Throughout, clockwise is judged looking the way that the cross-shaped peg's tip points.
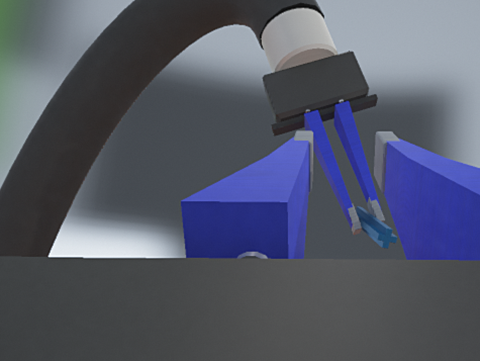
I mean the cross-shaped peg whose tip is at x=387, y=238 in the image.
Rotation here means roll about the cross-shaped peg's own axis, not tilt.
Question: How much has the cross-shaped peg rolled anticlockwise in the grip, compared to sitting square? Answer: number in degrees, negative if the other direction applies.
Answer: 29
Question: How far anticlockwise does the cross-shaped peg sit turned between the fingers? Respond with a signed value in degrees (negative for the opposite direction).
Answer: 29
